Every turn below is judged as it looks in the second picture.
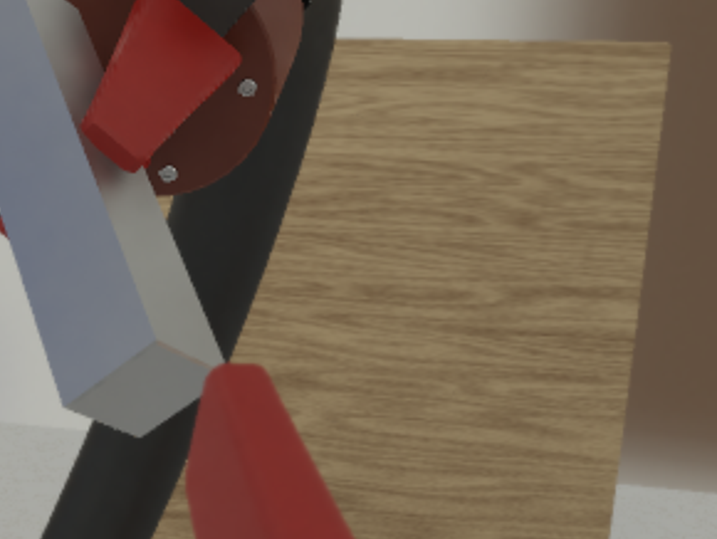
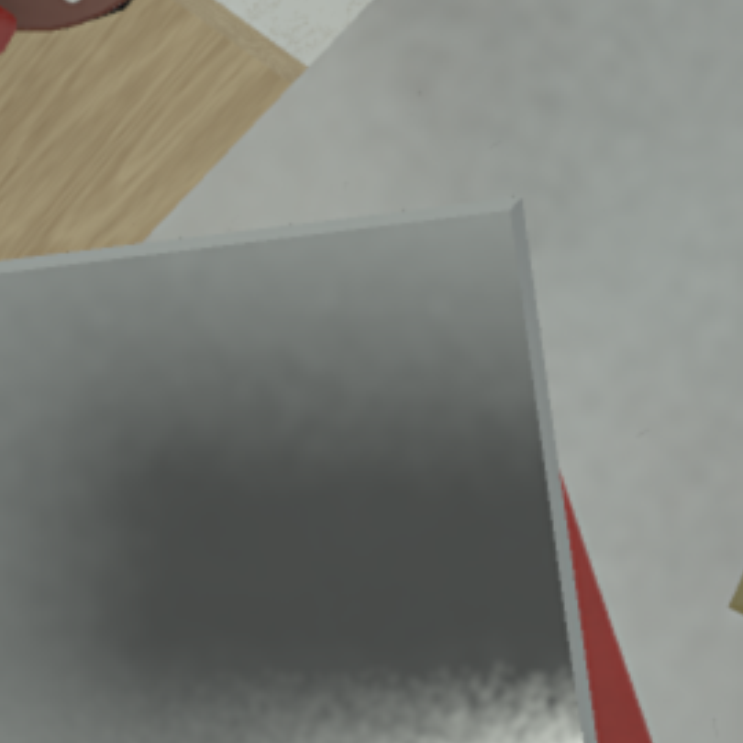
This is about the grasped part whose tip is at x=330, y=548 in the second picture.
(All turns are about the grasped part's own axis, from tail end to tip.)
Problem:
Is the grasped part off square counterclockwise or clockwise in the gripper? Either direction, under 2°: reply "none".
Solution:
Counterclockwise
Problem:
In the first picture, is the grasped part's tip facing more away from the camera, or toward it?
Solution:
Toward
